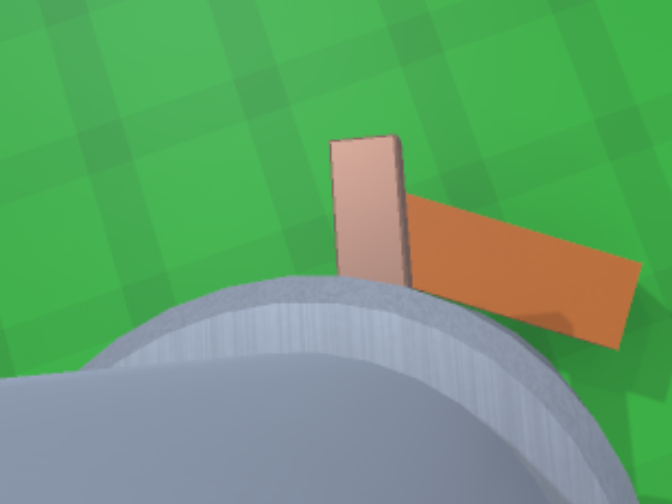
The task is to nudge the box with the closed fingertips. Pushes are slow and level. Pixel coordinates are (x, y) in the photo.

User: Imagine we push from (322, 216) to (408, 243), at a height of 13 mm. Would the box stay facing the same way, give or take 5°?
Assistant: Yes
